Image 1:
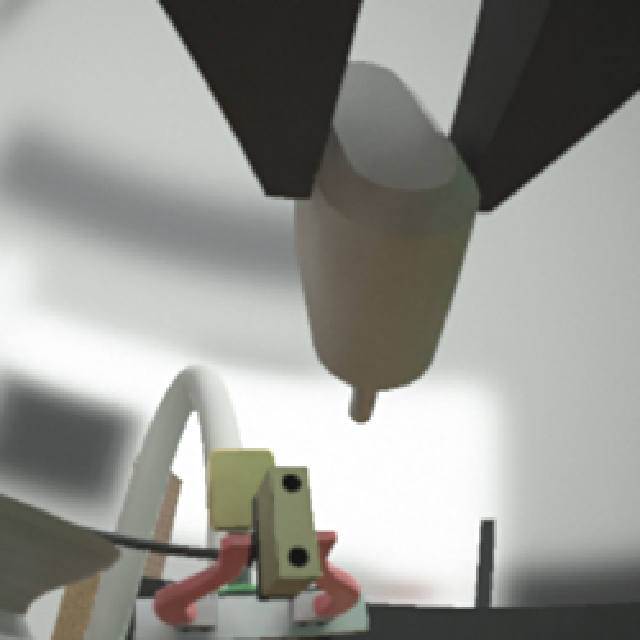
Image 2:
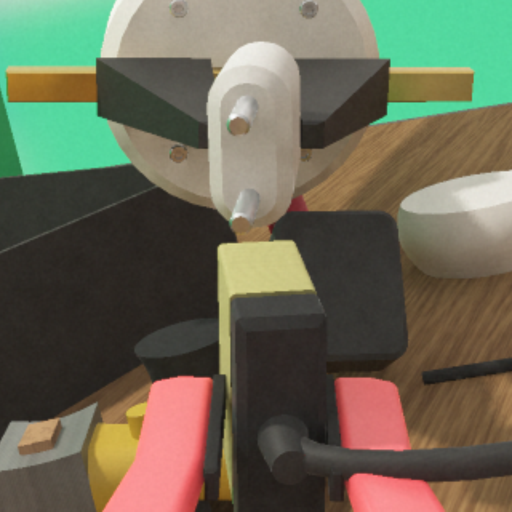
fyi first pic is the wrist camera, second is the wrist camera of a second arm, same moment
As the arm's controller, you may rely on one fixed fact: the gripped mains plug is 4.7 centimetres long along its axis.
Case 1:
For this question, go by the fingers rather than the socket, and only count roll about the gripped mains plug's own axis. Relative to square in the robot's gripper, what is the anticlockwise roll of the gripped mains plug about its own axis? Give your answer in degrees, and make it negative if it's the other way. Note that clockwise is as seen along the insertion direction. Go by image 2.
-2.5
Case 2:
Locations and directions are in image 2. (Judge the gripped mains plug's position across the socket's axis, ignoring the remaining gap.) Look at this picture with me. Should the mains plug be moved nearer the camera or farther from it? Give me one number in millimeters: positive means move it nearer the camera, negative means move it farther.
-6.0 mm
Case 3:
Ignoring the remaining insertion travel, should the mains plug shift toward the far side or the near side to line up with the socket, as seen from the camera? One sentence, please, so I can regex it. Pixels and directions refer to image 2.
It should shift toward the far side.
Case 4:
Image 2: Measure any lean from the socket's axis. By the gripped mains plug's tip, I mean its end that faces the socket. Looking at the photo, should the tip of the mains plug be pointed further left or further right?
It should be pointed further right.
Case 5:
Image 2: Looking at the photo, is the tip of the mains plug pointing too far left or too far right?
It's pointing too far left.
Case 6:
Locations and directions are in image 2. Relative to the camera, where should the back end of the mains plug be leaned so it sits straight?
Toward the camera
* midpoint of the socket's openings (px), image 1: (294, 519)
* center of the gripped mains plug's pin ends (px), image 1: (350, 365)
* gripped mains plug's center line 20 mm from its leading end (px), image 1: (362, 282)
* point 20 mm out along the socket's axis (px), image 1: (319, 484)
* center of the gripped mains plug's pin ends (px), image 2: (239, 176)
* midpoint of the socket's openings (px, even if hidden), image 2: (257, 341)
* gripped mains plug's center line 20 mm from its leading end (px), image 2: (251, 145)
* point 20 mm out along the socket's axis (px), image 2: (241, 282)
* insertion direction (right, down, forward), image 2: [0.11, 0.27, -0.96]
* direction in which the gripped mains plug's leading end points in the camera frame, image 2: [-0.12, 0.27, -0.96]
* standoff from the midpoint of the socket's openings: 51.6 mm
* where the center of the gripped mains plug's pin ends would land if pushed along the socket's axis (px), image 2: (279, 292)
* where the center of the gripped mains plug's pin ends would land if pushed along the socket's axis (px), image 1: (279, 491)
